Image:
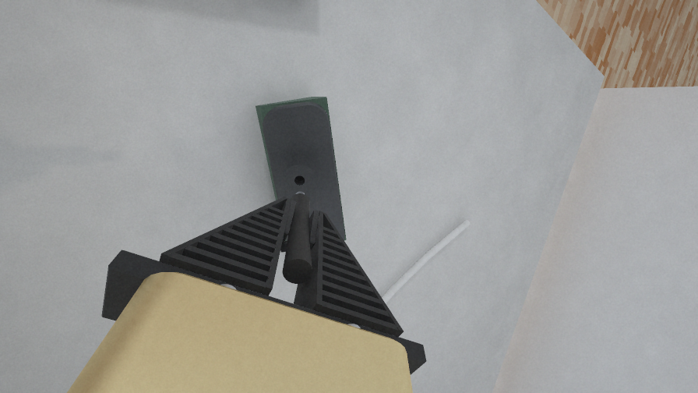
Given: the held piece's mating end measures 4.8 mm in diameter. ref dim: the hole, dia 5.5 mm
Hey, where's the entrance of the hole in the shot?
(299, 180)
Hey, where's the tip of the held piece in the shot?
(300, 195)
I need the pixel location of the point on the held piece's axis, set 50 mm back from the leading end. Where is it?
(298, 250)
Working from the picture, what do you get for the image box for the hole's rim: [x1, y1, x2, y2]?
[294, 175, 304, 185]
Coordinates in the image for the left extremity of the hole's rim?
(294, 180)
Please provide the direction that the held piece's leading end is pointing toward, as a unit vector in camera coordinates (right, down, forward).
[-0.13, -0.38, 0.92]
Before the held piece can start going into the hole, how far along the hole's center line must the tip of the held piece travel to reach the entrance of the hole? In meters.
0.0195 m
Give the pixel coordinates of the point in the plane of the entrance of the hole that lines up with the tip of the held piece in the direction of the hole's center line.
(301, 183)
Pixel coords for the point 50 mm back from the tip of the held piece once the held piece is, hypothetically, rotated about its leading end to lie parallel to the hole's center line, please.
(296, 246)
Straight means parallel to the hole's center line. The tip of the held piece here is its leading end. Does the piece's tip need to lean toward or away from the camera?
It needs to lean away from the camera.
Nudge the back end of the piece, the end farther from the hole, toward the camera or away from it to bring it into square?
Toward the camera
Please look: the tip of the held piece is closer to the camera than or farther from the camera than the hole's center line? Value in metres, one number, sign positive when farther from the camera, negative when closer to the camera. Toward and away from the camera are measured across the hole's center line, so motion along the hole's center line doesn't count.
+0.0014
